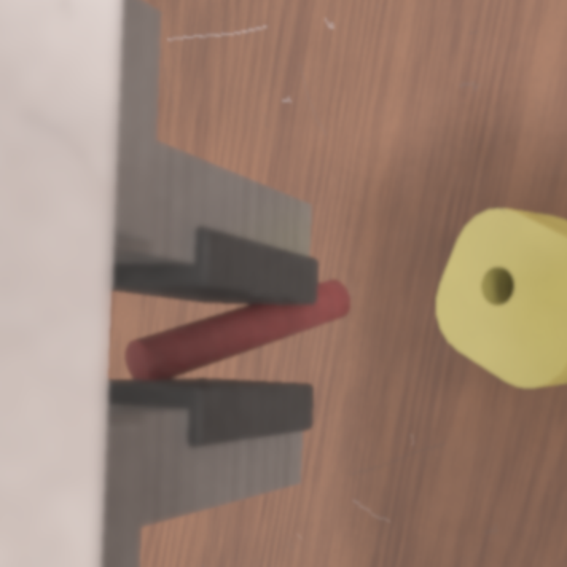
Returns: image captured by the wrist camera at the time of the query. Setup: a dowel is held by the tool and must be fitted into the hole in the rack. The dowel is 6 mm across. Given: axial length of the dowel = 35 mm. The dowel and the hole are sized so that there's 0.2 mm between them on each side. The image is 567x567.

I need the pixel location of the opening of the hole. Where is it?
[497, 286]
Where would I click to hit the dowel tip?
[338, 298]
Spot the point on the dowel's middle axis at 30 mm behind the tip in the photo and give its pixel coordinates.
[170, 353]
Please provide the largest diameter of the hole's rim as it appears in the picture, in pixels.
39 px
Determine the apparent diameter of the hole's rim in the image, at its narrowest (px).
33 px
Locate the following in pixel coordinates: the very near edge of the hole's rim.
[514, 286]
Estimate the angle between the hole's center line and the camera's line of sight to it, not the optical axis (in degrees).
33 deg
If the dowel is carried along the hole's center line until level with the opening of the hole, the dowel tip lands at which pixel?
[437, 298]
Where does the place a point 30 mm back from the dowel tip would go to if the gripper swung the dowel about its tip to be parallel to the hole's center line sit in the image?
[171, 297]
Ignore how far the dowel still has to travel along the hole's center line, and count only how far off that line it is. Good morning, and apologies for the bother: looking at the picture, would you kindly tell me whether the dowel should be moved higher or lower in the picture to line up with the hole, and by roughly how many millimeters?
Higher, by 2.2 mm
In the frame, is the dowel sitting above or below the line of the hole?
Below
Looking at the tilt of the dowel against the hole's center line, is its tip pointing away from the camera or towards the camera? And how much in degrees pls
towards, 3 deg
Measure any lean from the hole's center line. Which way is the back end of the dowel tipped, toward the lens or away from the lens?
Away from the lens
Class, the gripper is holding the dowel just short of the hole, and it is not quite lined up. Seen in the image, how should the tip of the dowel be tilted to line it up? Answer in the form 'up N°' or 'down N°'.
down 14°
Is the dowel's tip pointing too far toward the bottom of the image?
No
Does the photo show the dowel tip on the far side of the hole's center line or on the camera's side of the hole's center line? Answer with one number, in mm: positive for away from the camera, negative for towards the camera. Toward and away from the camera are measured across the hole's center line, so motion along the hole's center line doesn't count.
12.1
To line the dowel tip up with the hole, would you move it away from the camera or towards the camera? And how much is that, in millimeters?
towards, 12.1 mm
